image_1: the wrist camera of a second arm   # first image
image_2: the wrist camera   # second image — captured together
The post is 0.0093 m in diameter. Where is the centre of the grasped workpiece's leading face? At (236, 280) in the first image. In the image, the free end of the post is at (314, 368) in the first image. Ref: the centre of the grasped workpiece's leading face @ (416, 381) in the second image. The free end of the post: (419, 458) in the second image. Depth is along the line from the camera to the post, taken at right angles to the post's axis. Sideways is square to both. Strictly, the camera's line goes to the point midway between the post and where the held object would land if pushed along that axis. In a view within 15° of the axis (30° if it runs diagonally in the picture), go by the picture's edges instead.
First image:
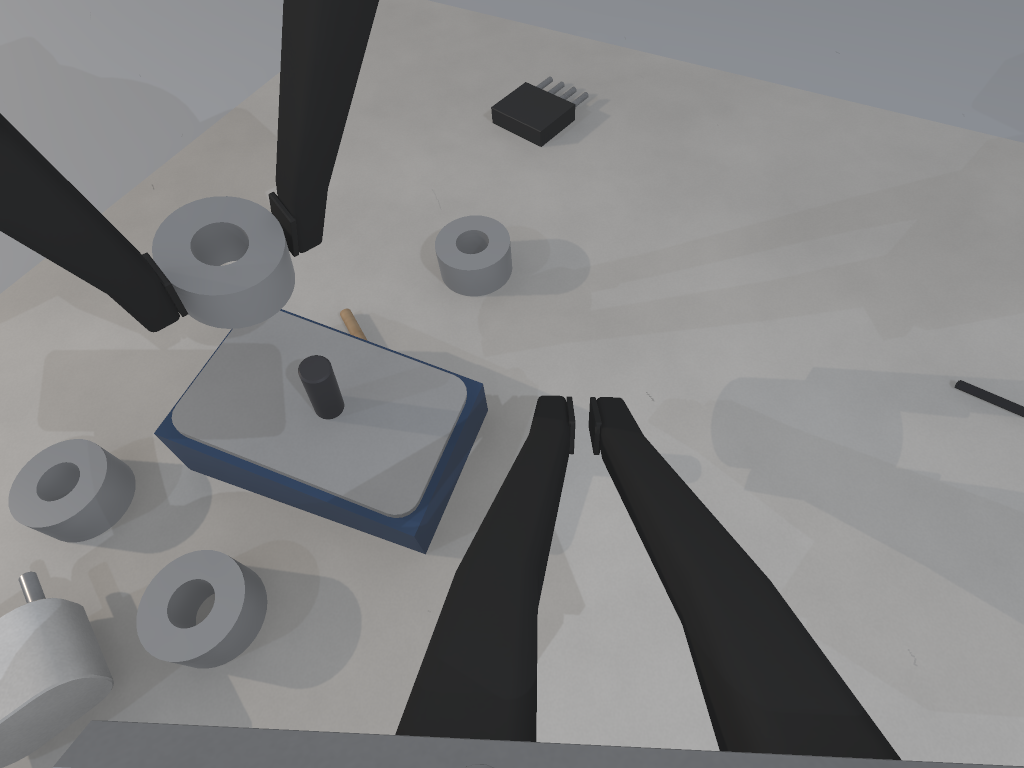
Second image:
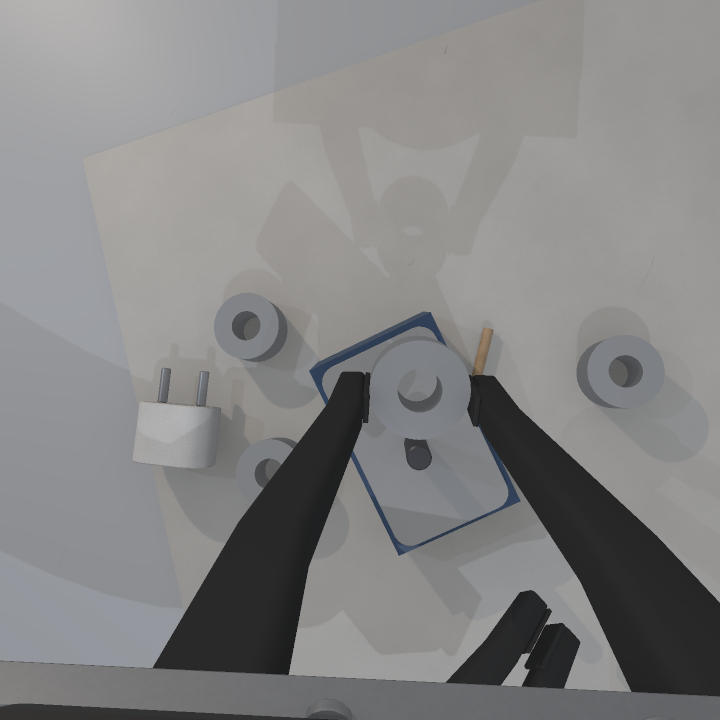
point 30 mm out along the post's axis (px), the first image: (289, 305)
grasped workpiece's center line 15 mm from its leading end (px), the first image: (221, 246)
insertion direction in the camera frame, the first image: [-0.10, 0.48, 0.87]
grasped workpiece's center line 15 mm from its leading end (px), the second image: (419, 389)
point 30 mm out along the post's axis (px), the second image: (425, 482)
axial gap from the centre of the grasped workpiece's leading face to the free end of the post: 12.3 mm
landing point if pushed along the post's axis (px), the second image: (414, 378)
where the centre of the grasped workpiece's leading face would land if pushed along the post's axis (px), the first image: (249, 307)
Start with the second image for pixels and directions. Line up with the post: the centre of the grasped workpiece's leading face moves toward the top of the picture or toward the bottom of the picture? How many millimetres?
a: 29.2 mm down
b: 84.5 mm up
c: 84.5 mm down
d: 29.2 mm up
a
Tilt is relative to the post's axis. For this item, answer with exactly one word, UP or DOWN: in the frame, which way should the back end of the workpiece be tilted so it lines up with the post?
UP
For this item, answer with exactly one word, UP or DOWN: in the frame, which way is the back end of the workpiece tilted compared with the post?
DOWN
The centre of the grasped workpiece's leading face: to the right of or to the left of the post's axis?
left
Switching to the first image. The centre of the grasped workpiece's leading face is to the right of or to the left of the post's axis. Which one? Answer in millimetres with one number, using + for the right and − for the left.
-9.4
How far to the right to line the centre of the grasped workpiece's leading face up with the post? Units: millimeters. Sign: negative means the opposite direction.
9.4
